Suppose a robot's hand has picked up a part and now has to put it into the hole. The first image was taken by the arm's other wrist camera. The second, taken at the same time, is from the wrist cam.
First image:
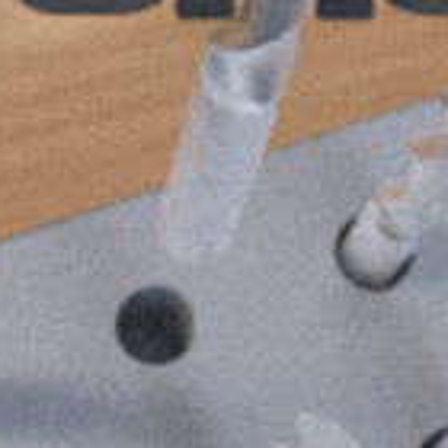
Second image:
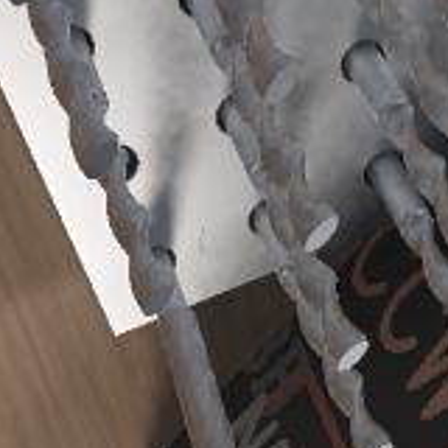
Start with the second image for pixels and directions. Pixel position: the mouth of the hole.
(115, 165)
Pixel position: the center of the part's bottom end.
(177, 320)
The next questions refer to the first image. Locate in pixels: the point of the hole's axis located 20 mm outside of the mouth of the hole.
(184, 248)
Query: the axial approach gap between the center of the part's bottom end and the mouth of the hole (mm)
26.1
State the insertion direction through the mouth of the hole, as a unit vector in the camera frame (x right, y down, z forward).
[-0.14, 0.15, 0.98]
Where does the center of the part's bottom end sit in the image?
(194, 230)
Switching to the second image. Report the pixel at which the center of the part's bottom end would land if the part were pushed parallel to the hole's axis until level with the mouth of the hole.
(120, 165)
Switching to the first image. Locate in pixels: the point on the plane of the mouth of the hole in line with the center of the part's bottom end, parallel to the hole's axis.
(155, 334)
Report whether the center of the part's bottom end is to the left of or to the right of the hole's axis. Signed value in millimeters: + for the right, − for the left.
0.0
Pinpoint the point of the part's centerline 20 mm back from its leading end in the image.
(236, 96)
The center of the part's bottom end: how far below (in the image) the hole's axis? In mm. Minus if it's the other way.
0.5
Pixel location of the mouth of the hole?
(155, 325)
